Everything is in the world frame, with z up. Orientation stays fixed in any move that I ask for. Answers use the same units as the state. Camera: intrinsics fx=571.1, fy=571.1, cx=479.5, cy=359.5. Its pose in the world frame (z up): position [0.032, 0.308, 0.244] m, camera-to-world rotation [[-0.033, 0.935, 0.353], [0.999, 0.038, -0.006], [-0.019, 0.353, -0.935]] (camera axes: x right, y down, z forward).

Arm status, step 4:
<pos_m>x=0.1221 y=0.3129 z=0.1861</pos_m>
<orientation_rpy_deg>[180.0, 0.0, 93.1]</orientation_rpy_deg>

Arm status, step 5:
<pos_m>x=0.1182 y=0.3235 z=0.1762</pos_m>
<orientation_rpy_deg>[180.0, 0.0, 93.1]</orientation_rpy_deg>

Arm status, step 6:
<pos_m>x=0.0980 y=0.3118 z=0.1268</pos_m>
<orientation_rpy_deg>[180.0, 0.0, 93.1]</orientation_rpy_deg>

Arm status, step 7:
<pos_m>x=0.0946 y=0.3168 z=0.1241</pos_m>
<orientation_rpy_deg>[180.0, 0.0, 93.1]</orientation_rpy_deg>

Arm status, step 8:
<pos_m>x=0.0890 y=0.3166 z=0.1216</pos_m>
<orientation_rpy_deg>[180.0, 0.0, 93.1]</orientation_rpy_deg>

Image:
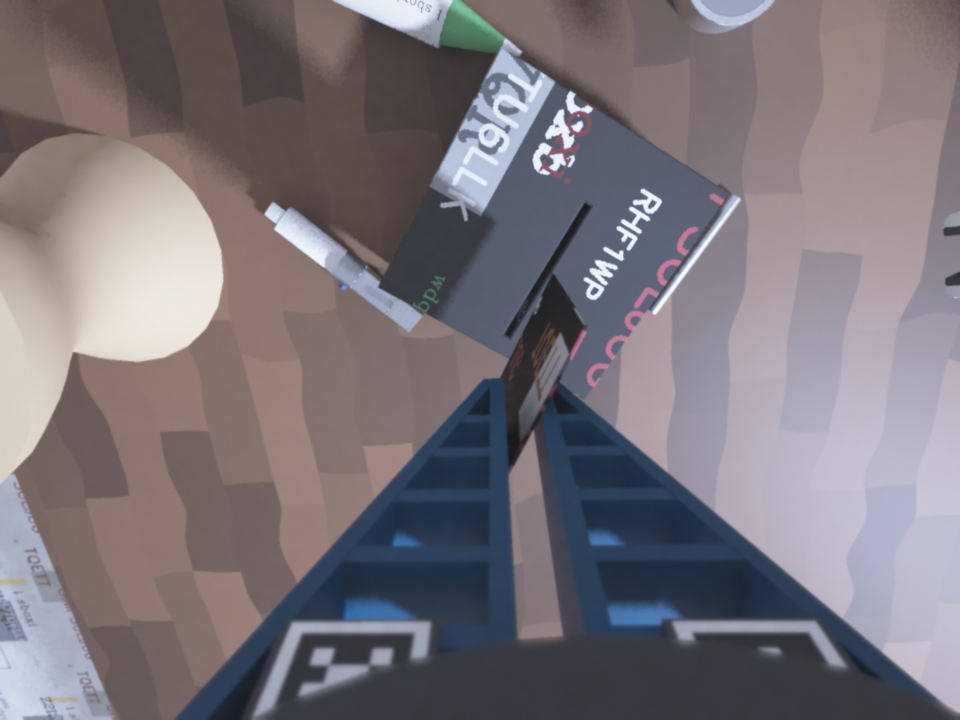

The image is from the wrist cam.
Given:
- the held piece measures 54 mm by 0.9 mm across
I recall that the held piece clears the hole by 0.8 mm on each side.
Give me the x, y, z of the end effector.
x=0.0890 y=0.3166 z=0.1216

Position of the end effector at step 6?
x=0.0980 y=0.3118 z=0.1268

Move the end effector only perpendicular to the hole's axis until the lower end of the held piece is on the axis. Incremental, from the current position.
x=-0.0212 y=0.0098 z=0.0000
